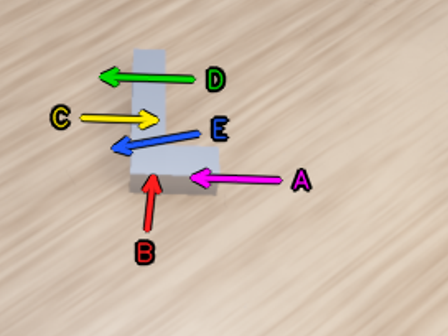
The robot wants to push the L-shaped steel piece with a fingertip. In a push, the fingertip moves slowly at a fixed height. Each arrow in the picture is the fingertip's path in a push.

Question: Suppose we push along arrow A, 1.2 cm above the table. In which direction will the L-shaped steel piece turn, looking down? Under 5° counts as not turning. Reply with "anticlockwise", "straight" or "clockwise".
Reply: clockwise
